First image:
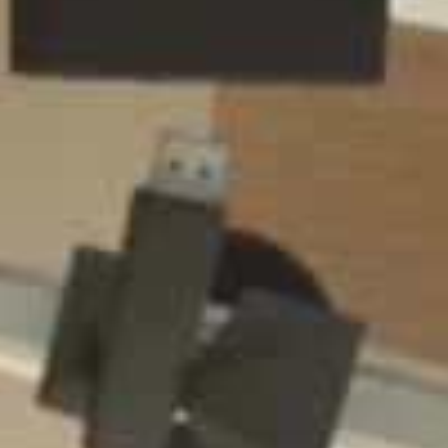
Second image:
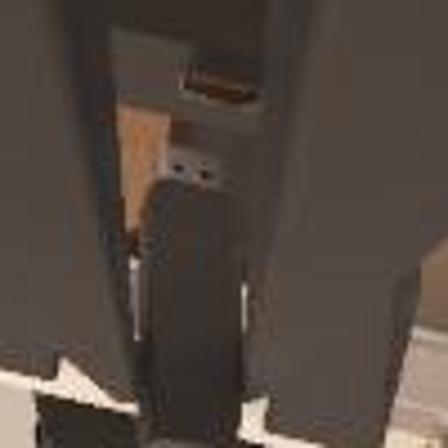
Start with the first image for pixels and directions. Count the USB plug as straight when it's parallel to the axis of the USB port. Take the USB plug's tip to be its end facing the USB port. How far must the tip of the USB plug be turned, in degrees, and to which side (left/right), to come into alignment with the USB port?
11.0 degrees, left
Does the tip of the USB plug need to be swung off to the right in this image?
No.
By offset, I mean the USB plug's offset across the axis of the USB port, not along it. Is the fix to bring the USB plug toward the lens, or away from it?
Away from the lens, 3.0 mm.
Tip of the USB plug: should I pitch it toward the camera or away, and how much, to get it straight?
Away, 10.3°
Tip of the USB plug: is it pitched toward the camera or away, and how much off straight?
Toward, 10.3°
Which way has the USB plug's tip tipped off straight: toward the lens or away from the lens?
Toward the lens, by 10.3°.
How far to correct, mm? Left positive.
1.9 mm
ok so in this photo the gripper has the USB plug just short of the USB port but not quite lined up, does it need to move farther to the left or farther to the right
farther to the left
